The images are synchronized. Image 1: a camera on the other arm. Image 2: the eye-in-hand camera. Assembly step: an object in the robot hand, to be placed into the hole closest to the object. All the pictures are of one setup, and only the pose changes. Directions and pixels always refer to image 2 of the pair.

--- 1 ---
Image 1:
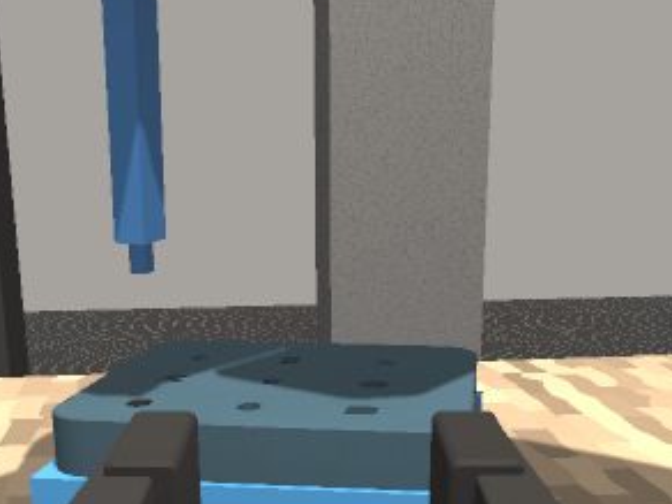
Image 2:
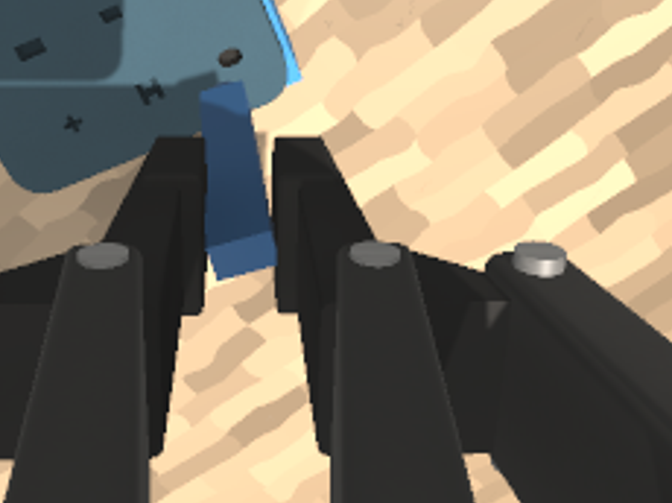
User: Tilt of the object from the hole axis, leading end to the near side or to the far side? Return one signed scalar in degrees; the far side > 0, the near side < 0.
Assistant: +1.8

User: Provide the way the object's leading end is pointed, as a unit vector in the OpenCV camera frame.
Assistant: [-0.09, -0.43, 0.90]

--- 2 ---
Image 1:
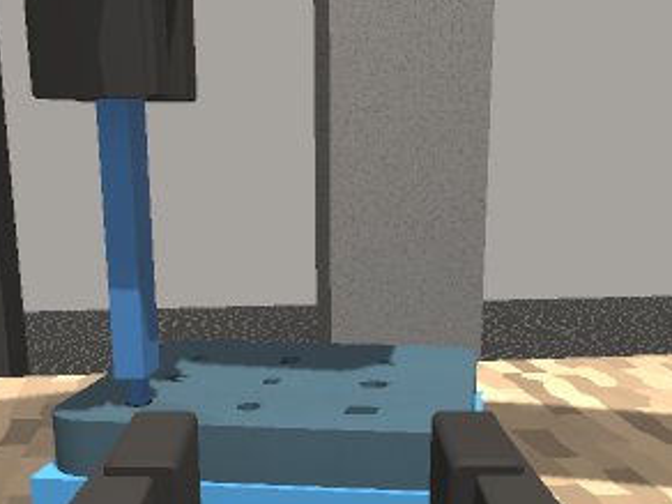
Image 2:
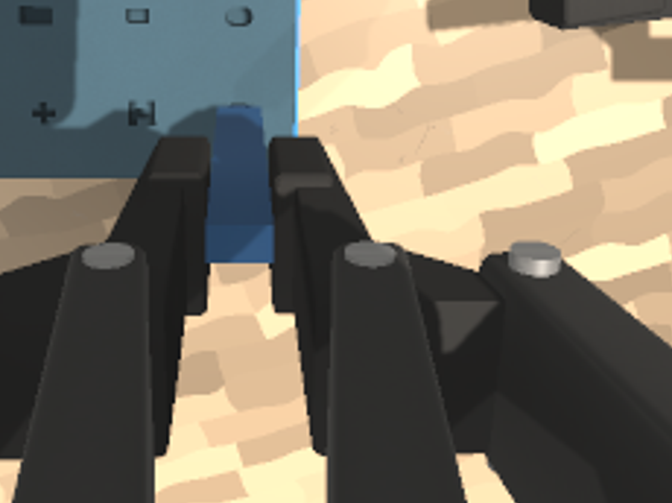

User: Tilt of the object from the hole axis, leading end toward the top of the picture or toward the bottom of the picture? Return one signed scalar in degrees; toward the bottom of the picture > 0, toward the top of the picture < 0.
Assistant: 0.0

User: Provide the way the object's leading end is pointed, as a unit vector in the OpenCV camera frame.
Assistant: [-0.03, -0.33, 0.94]

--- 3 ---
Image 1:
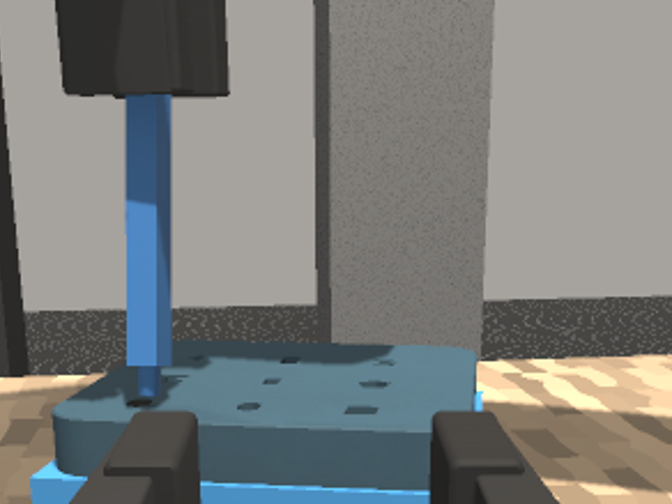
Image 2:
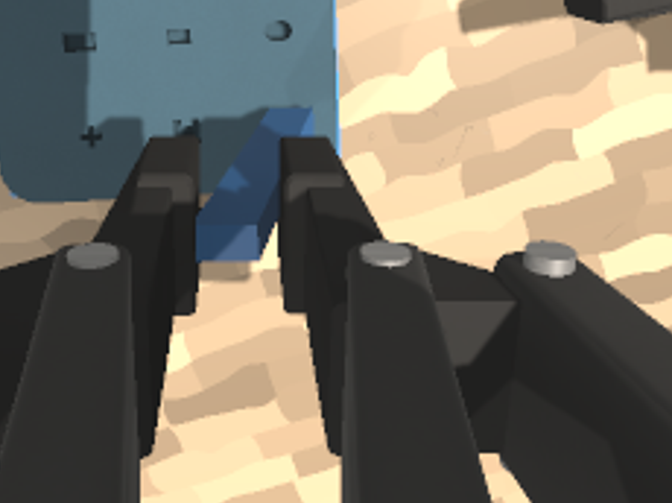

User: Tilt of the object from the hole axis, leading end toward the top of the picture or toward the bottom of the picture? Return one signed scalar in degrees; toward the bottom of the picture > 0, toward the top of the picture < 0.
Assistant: -0.9

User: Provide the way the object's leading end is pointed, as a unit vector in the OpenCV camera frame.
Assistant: [0.16, -0.33, 0.93]
